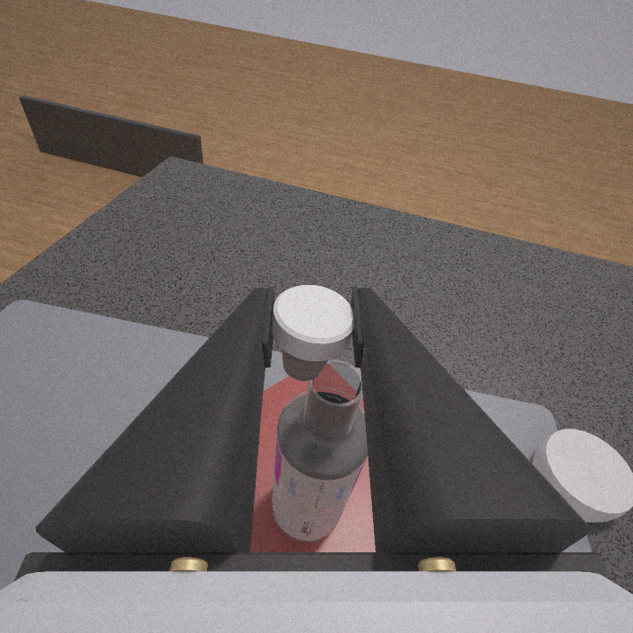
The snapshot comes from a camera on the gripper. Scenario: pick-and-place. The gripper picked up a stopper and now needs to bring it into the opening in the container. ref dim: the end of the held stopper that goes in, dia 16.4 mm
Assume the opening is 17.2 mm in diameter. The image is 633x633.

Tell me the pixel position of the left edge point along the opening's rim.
(312, 377)
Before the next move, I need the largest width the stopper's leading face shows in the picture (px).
39 px
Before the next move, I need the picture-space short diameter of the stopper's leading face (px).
30 px
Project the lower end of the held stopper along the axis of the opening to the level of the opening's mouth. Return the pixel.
(299, 388)
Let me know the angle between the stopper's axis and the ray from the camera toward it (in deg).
40°
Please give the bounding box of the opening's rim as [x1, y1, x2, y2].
[312, 362, 361, 403]
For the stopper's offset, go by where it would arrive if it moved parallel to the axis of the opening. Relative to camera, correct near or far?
Far
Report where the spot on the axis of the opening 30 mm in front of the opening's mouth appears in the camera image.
(351, 323)
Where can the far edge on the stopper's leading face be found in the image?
(305, 351)
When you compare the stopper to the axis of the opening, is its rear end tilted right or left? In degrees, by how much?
Right, 4°
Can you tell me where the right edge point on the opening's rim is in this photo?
(361, 386)
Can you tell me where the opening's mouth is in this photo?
(337, 382)
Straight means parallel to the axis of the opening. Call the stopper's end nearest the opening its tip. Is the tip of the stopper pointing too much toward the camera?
Yes
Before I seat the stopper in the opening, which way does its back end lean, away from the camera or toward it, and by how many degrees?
Away from the camera, by 2 degrees.
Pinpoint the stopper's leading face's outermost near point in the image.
(298, 380)
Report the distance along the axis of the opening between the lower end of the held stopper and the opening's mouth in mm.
13.1 mm
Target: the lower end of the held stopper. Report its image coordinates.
(302, 365)
